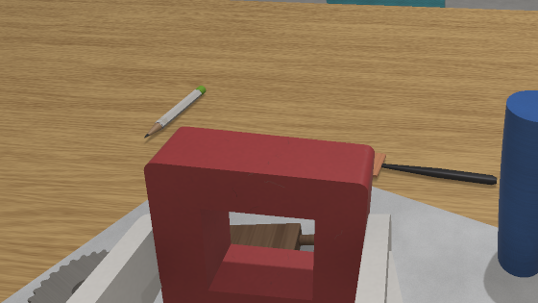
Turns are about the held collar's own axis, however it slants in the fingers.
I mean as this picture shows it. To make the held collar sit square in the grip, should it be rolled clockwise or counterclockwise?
counterclockwise
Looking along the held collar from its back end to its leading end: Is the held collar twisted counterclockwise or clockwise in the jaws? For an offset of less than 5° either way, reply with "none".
clockwise
